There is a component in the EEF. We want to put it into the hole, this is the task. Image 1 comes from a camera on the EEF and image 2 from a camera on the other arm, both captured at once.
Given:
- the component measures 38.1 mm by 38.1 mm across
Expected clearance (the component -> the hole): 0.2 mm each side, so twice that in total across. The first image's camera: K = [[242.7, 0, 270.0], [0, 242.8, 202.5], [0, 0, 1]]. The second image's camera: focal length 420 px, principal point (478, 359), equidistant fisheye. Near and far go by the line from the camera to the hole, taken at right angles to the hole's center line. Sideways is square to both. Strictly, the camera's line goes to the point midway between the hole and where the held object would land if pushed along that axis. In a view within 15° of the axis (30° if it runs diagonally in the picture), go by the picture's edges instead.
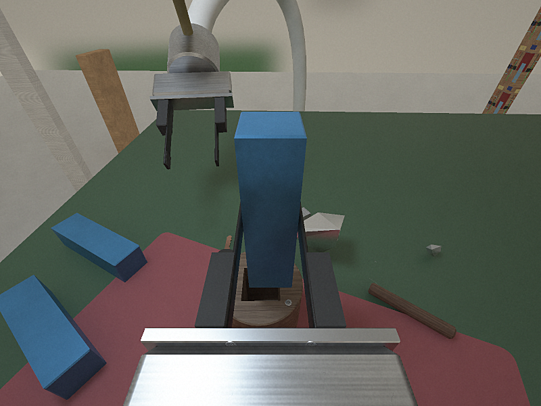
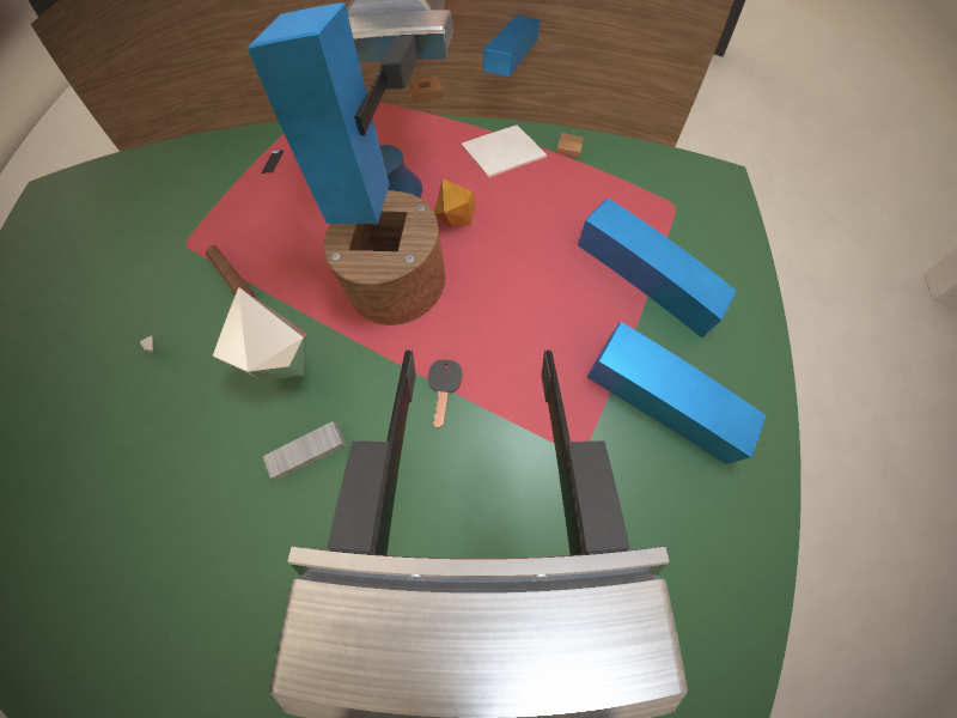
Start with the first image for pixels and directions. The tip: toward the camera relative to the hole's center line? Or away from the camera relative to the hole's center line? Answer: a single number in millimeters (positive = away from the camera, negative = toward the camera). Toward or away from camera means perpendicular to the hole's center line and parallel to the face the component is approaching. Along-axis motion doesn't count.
-3
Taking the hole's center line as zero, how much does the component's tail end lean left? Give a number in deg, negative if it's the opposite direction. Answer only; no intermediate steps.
0
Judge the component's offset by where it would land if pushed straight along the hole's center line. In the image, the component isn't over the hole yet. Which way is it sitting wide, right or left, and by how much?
Right, 10 mm
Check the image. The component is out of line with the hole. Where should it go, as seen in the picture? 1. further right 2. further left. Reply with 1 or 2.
2
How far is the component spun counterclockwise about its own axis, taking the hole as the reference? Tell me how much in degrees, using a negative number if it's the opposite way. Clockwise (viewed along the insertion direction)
0
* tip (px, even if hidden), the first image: (270, 270)
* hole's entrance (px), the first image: (261, 283)
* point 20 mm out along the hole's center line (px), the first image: (260, 271)
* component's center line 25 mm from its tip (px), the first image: (270, 253)
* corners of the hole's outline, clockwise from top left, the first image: (244, 267), (279, 267), (280, 300), (240, 300)
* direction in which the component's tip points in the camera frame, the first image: [0.00, 0.77, 0.64]
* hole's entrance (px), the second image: (378, 230)
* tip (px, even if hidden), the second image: (358, 204)
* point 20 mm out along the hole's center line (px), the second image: (372, 213)
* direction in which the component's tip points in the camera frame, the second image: [0.01, 0.35, 0.93]
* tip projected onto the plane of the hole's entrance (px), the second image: (367, 227)
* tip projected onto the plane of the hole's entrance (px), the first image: (270, 285)
